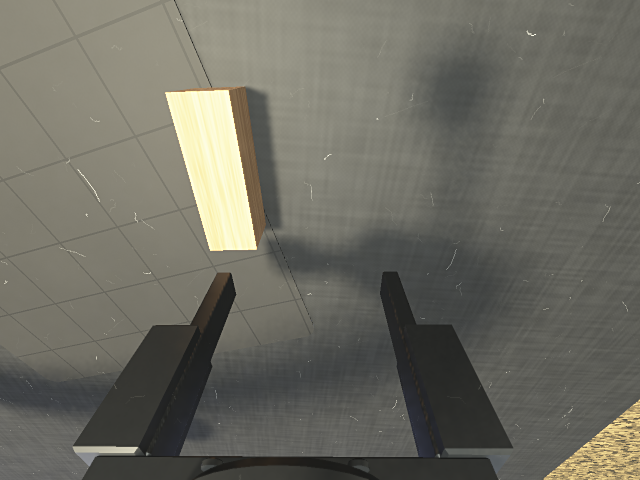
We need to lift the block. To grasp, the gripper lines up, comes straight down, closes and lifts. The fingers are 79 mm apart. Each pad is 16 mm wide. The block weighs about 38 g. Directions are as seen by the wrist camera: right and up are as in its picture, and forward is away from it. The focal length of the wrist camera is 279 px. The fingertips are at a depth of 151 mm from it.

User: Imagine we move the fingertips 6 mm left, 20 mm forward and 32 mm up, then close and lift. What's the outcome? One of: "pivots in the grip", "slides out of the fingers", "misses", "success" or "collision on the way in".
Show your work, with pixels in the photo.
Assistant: Open fingertips: [234, 225] and [363, 224]
Their height above the table: 12 mm
Way in: a finger hits the block at [225, 250].
Answer: collision on the way in
